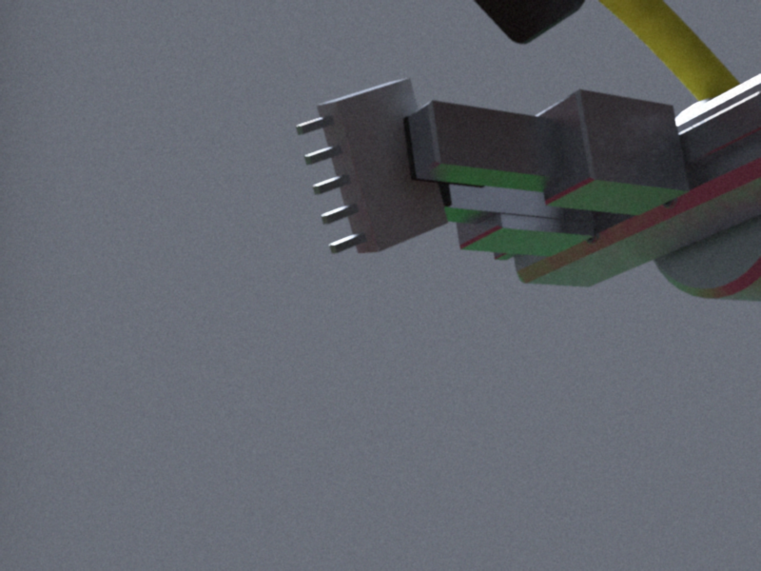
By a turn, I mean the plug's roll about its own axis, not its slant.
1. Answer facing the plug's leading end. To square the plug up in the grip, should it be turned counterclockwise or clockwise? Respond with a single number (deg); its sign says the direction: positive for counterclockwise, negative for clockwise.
15.9
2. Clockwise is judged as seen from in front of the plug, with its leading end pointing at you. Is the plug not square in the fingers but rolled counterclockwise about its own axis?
no
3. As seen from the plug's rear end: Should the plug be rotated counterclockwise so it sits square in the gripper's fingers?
no
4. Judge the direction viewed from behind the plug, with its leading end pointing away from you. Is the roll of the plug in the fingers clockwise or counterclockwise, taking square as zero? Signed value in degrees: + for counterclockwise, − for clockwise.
15.9
